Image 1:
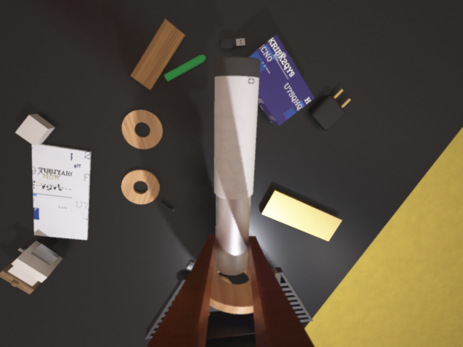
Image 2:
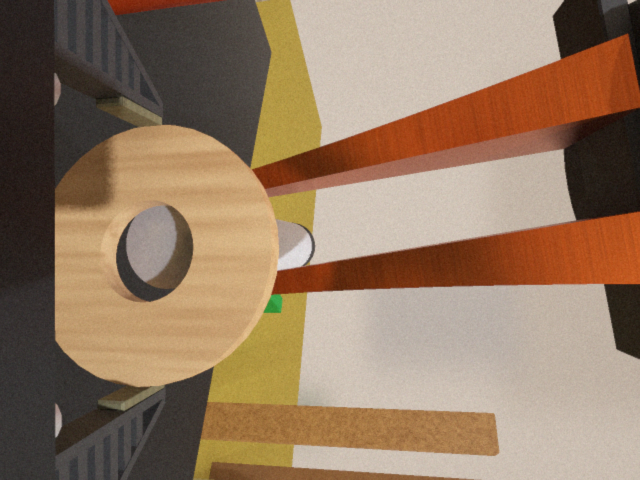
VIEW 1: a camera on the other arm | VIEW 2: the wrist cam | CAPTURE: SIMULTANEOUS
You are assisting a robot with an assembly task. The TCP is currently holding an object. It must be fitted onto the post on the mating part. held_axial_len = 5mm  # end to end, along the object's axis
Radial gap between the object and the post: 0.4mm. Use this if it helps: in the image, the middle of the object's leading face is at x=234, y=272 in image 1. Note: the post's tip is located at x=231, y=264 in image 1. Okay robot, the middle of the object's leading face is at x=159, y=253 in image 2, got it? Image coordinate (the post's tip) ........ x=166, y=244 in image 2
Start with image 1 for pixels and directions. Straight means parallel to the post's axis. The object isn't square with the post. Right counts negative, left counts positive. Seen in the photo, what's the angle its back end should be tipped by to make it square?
-7°

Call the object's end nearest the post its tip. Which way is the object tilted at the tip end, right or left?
Right

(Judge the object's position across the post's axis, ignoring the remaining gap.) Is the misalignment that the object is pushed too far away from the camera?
No
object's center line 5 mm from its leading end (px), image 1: x=233, y=278
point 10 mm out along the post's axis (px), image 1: x=231, y=277
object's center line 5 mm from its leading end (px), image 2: x=146, y=250
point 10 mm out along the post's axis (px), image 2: x=141, y=243
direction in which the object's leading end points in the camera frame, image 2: [0.20, 0.14, 0.97]
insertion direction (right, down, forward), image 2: [0.18, 0.02, 0.98]
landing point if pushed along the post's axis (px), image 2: x=171, y=252
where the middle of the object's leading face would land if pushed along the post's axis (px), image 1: x=234, y=265

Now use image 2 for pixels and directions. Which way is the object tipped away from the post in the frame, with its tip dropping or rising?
dropping
